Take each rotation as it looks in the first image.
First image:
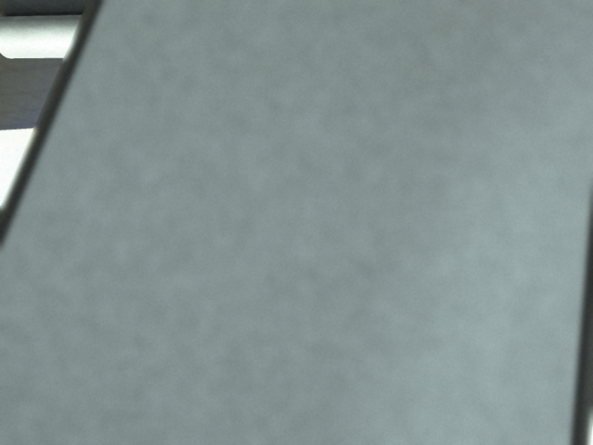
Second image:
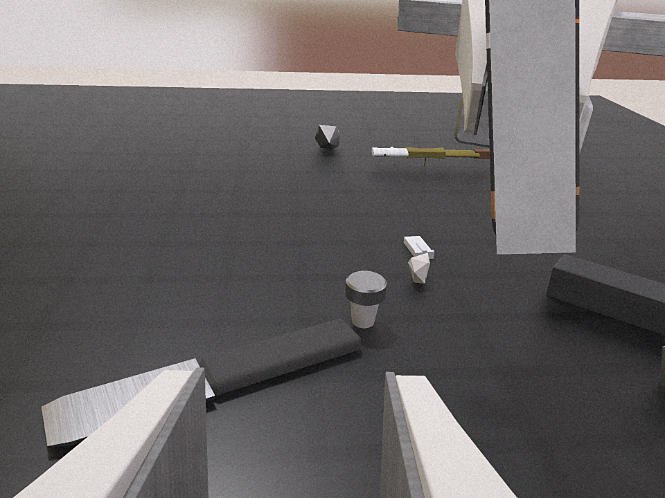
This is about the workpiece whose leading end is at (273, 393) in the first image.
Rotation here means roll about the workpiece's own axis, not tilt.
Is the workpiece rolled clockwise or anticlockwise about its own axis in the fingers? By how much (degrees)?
12 degrees clockwise
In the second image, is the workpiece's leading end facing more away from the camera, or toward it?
toward
